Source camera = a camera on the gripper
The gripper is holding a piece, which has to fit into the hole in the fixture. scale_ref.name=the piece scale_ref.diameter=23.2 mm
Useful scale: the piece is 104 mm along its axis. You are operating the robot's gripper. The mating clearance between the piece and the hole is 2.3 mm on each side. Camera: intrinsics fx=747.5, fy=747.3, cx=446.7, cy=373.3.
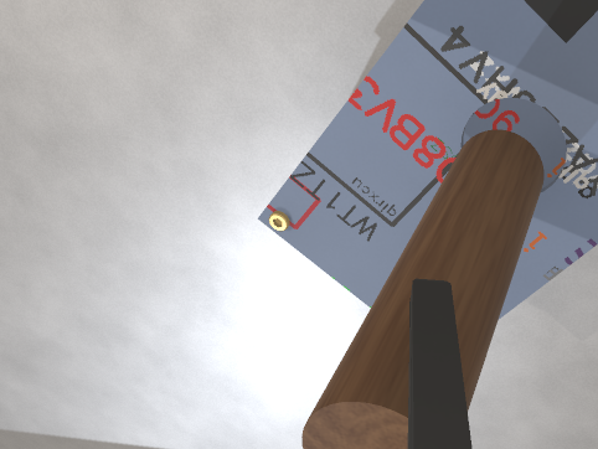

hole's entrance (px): [513, 150]
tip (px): [499, 173]
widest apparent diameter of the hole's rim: 107 px
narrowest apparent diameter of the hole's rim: 98 px
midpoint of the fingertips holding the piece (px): [420, 354]
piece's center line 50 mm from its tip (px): [454, 275]
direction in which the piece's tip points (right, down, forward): [0.24, -0.62, 0.74]
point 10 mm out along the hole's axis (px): [505, 168]
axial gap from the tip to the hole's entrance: 6.3 mm
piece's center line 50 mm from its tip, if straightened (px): [452, 287]
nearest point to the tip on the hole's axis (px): [508, 161]
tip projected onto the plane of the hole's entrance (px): [503, 162]
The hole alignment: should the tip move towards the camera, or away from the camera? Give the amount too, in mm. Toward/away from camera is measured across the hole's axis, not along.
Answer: towards, 4.2 mm
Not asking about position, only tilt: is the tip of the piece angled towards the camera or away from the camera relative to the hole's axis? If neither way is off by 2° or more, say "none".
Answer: away
